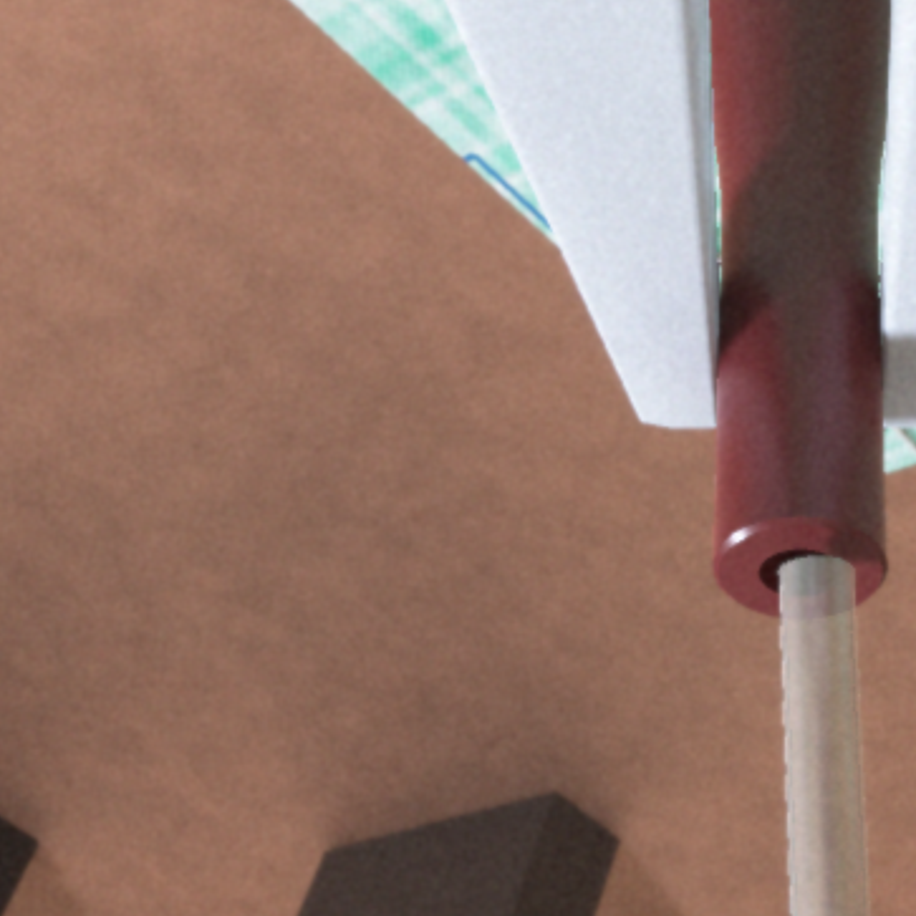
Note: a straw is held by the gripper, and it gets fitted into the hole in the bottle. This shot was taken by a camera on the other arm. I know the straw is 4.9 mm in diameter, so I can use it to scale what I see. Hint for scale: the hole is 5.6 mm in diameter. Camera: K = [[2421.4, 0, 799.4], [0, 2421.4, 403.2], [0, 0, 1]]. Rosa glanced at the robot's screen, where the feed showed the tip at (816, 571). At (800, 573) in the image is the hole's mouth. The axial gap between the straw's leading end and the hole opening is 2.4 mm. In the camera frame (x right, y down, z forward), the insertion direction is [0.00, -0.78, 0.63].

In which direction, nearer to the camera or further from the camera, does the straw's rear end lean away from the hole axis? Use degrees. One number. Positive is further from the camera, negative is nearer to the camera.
12
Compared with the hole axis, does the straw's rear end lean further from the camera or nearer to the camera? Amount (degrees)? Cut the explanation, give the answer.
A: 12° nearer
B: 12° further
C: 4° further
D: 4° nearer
B
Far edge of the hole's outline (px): (800, 597)
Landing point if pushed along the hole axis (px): (816, 542)
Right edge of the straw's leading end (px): (853, 569)
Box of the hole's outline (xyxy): [758, 549, 841, 597]
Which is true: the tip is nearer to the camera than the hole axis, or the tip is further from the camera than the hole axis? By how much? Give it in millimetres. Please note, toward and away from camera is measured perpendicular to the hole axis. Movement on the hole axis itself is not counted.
Nearer, 4 mm
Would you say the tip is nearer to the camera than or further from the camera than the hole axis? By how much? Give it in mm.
Nearer, 4 mm
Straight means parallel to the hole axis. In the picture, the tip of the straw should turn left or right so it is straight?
right
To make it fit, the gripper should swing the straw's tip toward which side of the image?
Right
